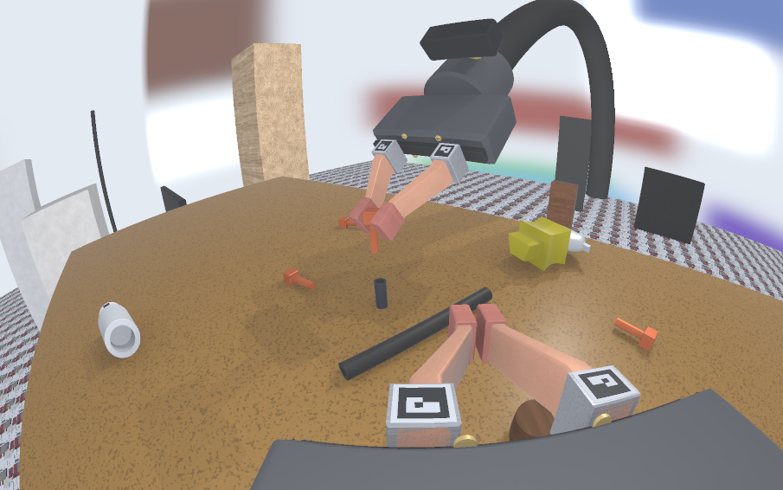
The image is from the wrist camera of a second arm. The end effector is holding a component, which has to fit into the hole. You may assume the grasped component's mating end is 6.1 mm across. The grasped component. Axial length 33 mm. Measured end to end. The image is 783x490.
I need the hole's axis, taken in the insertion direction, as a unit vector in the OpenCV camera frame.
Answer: [0.02, 0.90, 0.43]
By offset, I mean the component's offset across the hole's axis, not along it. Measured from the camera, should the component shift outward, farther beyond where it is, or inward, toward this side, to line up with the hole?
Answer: Inward
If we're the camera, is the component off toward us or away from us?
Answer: away from us
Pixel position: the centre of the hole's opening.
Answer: (379, 281)
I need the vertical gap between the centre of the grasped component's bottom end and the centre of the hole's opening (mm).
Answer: 11.1 mm
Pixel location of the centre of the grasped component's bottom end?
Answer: (375, 251)
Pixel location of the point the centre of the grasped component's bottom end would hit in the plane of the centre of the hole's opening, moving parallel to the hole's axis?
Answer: (376, 264)
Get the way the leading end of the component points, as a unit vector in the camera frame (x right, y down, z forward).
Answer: [0.01, 0.90, 0.44]
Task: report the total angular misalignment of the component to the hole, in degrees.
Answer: 0 degrees
